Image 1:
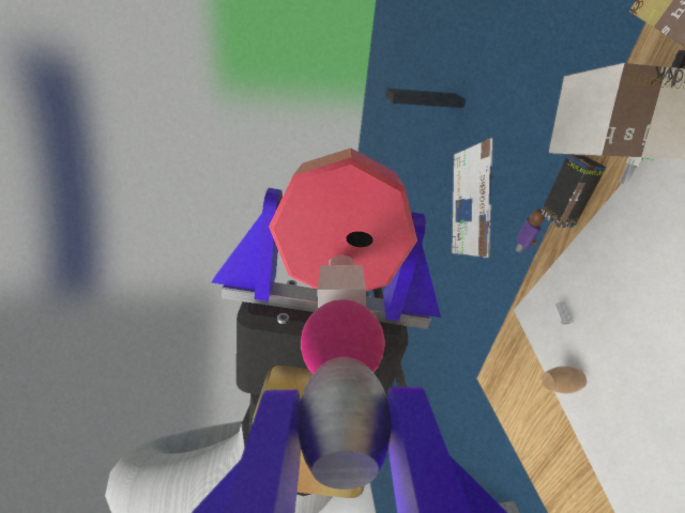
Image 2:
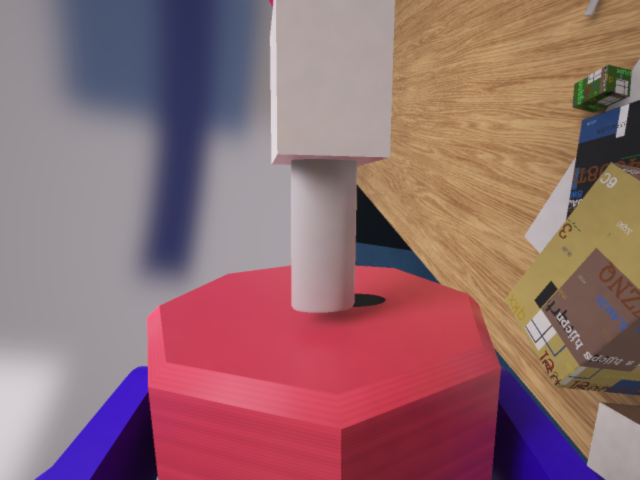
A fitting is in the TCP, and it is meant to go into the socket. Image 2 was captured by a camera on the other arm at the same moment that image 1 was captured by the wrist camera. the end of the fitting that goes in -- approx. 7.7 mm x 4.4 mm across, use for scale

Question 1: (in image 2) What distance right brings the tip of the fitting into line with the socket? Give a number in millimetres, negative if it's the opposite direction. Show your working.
Tip at [323, 306], socket at [355, 299]
Gap along the axis ≈ 2.0 mm
Pushed straight in, it lands at [323, 322]
Its miss has a component of 31.8 px left
Scale that way ≈ 7.53 px/mm
Offset = 31.8 / 7.53 = 4.2 mm
So: 4.2
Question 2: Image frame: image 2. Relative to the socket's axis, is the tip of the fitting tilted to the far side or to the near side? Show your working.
Tip at [323, 306]
30 mm back along its center line: [325, 42]
If it were straight, that would be at [319, 36]
The difference has a component of 5.5 px to the far side
At about 3.75 px/mm, that's 5.5 / 3.75 = 1.5 mm
Its rear end leans asin(1.5 / 30) = 3° that way, so its tip points to the near side
So: Near side
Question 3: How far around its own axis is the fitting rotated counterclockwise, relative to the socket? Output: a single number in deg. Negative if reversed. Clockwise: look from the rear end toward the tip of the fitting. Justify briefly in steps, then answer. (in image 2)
Across its tip, its midline runs from [292, 308] to [353, 304]
Matched to the socket, that would run from [291, 307] to [354, 306]
So it's rolled about 7° counterclockwise
So: 7
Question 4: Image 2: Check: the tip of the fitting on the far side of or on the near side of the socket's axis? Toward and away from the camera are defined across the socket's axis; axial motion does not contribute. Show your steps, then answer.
Image 2: tip at [323, 306], socket at [355, 299]
Image 1: tip at [341, 261], socket at [359, 239]
Let g be the gap along the axis, d the offset away from image 2's camera, and s the offset to the right in image 2
s ≈ -4.2 mm
In image 2 it looks -0.9 mm out along the axis: 0.94 g + 0.34 d + 0.02 s = -0.9
In image 1 it looks 6.5 mm out along the axis: 0.35 g - 0.89 d + 0.29 s = 6.5
Solving: g = 2.0 mm, d = -7.9 mm
So: Near side
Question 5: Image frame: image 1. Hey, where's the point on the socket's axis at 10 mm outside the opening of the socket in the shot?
[360, 251]
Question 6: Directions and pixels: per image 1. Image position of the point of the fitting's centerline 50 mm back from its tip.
[342, 353]
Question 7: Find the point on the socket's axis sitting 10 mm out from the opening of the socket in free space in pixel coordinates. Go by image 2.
[355, 231]
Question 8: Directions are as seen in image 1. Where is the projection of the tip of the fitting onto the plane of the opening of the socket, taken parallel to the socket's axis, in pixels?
[341, 258]
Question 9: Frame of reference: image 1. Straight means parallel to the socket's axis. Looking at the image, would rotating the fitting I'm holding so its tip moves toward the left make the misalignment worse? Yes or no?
Yes
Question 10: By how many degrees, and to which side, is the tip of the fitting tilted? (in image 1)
2° to the left
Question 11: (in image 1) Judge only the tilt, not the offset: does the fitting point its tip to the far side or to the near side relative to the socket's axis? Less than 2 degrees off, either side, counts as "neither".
Far side
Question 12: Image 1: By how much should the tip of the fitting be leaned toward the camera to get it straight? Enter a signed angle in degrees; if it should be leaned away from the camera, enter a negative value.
2°
